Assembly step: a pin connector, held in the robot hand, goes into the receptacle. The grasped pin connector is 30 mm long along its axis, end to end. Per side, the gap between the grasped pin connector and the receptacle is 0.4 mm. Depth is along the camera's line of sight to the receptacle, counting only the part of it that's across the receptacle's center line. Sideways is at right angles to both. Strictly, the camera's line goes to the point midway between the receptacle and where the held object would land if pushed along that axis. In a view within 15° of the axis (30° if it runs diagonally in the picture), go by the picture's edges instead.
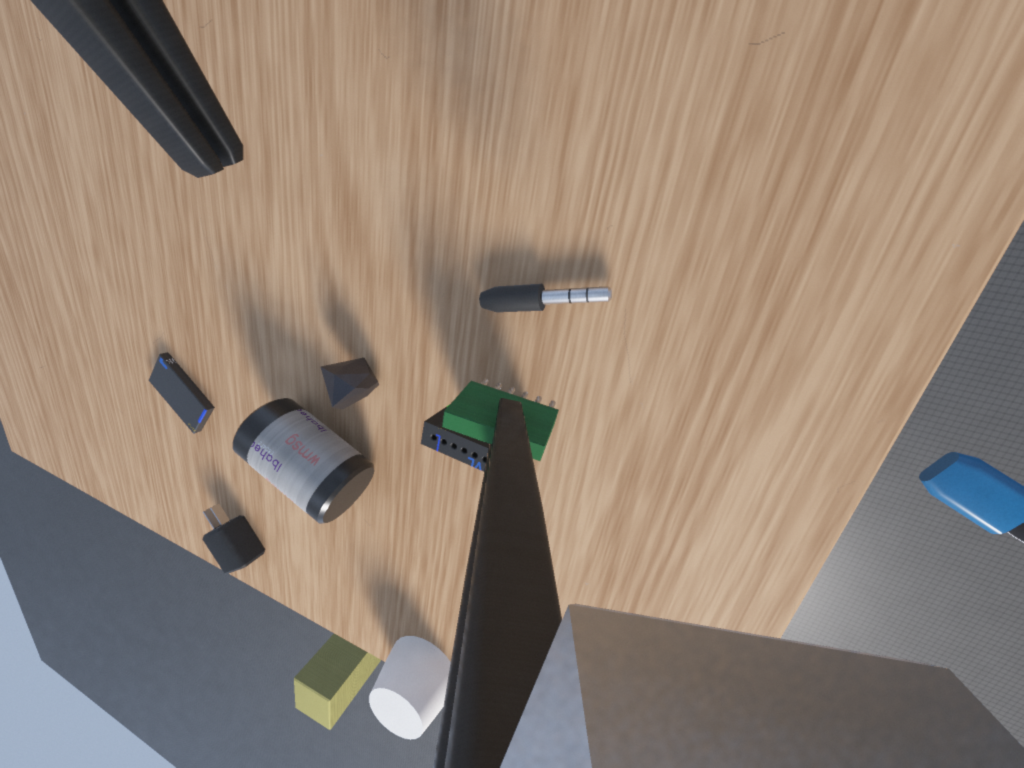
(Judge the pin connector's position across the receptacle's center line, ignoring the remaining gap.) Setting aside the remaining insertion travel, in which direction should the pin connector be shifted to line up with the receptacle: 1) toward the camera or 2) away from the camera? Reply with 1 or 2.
2
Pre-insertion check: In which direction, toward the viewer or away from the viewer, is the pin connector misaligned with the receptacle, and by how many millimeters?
Toward the viewer, 45 mm
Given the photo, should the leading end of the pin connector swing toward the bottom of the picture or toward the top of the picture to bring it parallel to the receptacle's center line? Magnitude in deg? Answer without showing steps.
9° down
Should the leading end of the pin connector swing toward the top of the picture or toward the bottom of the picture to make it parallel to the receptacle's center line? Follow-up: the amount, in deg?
9° down
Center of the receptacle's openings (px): [458, 448]
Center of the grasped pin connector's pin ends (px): [519, 391]
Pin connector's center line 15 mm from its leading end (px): [506, 411]
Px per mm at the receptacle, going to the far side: 1.8
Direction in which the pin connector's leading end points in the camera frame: [0.28, -0.42, 0.86]
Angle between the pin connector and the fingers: 17°
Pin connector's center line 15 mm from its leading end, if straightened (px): [502, 405]
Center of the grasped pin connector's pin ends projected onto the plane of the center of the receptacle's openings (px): [528, 383]
